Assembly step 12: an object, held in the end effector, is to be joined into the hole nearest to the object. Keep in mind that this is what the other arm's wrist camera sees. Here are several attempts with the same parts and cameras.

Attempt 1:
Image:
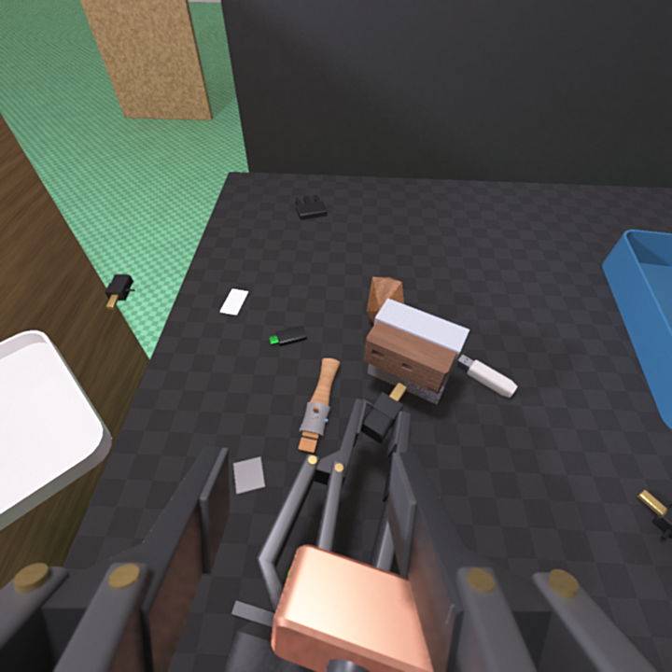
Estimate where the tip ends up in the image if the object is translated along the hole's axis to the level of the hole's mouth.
(411, 367)

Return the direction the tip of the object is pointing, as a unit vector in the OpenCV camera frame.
[0.56, -0.63, 0.53]

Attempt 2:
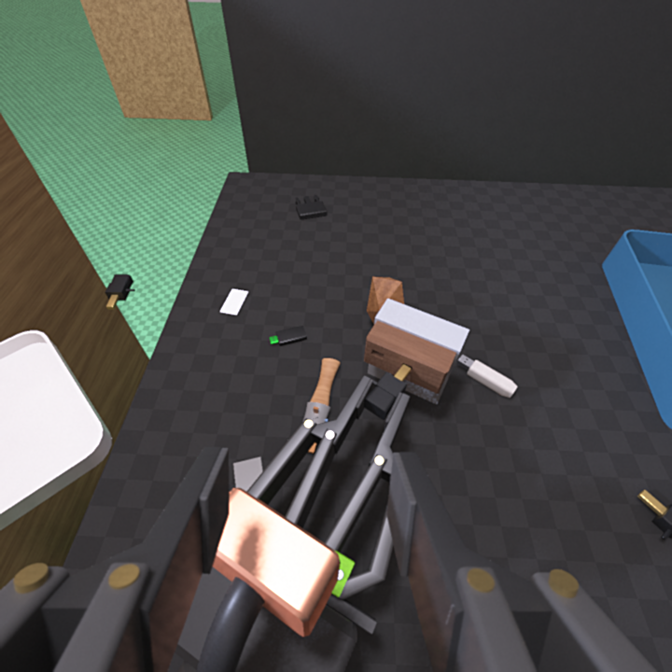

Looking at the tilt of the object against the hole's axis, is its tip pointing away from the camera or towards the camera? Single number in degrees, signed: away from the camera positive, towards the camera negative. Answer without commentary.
-1

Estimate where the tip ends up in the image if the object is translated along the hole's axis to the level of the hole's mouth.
(407, 367)

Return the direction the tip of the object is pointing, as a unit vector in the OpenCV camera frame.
[0.61, -0.62, 0.50]
